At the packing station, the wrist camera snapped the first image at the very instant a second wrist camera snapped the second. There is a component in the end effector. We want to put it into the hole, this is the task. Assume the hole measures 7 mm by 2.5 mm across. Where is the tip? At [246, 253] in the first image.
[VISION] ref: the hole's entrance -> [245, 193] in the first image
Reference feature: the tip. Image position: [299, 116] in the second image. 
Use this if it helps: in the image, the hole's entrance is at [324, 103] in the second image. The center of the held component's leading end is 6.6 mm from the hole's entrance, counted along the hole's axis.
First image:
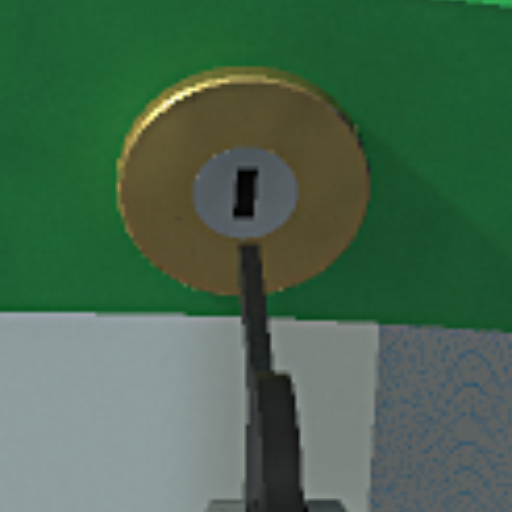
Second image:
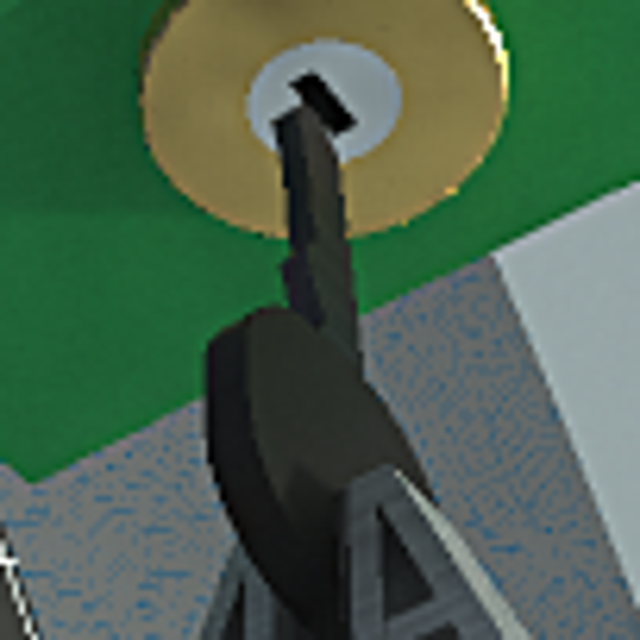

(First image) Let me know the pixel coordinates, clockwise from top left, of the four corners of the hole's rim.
[237, 168], [257, 168], [253, 218], [233, 217]
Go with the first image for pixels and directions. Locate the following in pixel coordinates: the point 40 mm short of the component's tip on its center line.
[270, 498]
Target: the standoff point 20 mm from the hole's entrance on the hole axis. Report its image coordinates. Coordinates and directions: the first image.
[257, 282]
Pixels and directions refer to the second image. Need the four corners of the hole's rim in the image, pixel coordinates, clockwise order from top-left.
[288, 83], [314, 69], [358, 124], [334, 137]
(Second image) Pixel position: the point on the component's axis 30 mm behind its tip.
[324, 373]
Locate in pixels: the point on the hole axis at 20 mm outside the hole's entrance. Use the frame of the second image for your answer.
[348, 262]
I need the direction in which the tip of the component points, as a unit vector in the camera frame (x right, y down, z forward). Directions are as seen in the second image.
[0.00, -0.78, 0.62]
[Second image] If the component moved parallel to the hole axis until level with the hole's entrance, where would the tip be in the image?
[293, 68]
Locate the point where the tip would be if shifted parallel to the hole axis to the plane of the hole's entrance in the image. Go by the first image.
[243, 225]
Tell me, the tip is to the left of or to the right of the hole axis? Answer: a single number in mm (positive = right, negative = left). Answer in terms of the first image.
-0.7
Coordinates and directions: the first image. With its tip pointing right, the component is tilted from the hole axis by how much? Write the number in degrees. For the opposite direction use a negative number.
0.7
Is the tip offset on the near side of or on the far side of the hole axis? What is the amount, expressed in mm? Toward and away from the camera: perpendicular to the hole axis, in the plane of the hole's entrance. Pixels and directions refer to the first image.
Far side, 4.5 mm
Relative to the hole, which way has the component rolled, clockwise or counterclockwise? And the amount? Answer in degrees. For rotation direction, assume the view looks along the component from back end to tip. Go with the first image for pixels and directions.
Counterclockwise, 2.6°
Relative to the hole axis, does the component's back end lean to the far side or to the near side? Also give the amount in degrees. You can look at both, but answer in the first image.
Far side, 2.8°
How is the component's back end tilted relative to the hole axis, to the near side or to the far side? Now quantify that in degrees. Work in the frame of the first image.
Far side, 2.8°
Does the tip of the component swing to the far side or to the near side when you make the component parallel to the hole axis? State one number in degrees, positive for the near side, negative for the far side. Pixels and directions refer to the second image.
2.7
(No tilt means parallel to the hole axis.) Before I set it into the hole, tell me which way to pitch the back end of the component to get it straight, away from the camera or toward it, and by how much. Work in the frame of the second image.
Away from the camera by 2.7°
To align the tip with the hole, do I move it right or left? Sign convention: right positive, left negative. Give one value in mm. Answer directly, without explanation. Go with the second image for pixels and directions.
2.1
